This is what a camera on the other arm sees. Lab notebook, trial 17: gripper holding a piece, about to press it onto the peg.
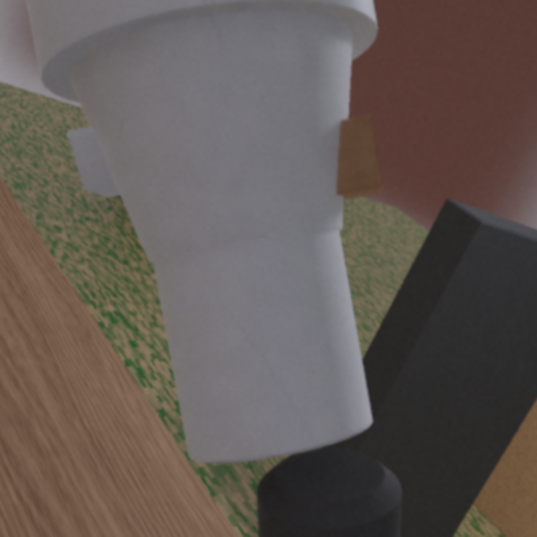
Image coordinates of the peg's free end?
(329, 473)

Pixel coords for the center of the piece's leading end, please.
(281, 438)

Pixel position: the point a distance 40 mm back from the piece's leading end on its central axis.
(218, 90)

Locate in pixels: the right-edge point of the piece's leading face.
(372, 422)

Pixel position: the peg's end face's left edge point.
(273, 474)

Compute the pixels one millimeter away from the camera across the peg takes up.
4.3

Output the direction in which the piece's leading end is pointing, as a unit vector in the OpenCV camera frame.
[0.17, 0.98, 0.04]

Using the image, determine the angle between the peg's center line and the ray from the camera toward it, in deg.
60 degrees

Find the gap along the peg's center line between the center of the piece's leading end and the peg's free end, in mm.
5 mm

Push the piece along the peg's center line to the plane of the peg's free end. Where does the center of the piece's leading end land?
(282, 478)

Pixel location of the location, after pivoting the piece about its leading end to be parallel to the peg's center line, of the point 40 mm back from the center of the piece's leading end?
(272, 74)

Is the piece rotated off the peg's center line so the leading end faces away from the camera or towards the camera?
towards

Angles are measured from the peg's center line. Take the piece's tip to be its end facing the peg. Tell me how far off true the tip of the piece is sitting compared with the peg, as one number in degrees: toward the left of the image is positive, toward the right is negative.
-9°

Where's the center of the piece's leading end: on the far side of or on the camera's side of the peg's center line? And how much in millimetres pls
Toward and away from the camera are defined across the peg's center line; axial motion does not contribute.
camera's side, 1 mm

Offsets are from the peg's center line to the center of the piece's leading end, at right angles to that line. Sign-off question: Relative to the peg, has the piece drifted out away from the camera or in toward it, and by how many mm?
In toward the camera, 1 mm
